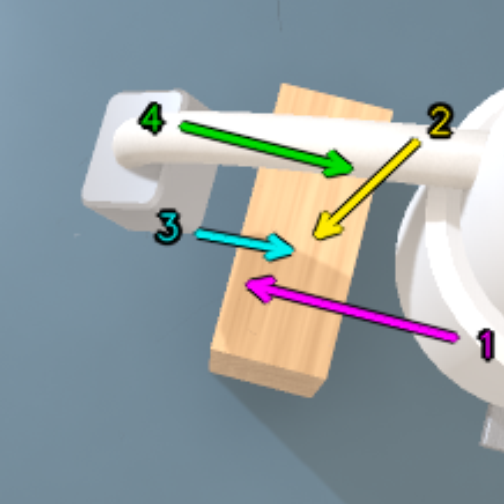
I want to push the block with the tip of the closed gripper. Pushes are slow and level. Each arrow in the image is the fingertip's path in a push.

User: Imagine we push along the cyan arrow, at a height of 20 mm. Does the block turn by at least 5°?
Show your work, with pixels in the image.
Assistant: The push goes from (199, 233) to (288, 250).
In the image, it goes mostly right.
The center of mass is at (297, 246). Projected to the push's height, it's at (295, 251).
The push's line passes through the center of mass.
Pushing right, through the center of mass, slides it with almost no turn.
Answer: No
